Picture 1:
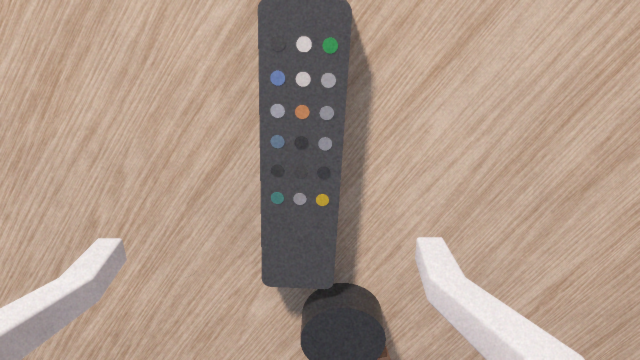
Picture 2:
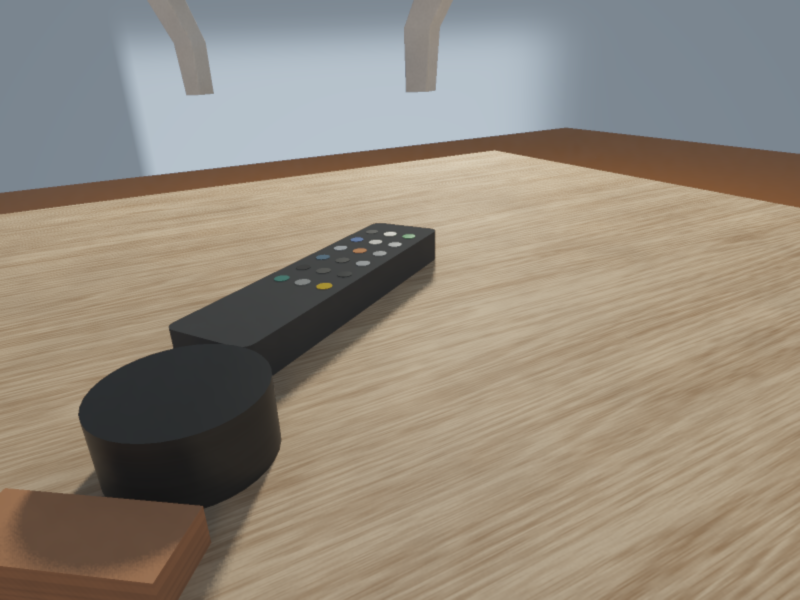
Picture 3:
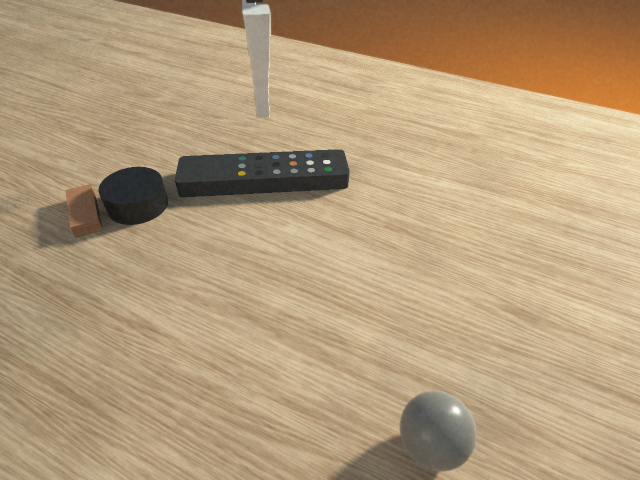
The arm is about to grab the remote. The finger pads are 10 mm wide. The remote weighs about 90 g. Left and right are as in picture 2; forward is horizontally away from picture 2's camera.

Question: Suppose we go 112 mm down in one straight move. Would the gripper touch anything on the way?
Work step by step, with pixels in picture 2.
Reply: Path of the gripper's tip: [299, 93] to [323, 326]
Height above the table: 96 mm to -16 mm
After 97 mm, a finger hits the table at [422, 310].
Answer: Yes.
